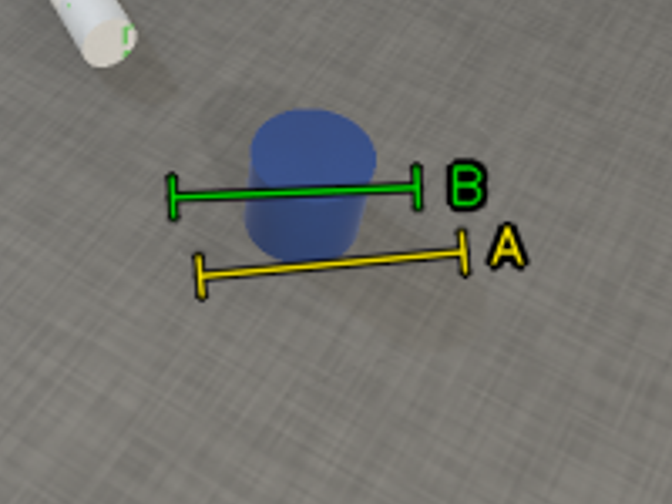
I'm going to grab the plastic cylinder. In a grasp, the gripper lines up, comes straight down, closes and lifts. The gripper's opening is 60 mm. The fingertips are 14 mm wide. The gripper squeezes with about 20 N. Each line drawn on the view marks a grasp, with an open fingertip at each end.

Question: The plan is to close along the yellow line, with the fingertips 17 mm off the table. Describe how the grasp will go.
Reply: The fingers miss it, and close on air.
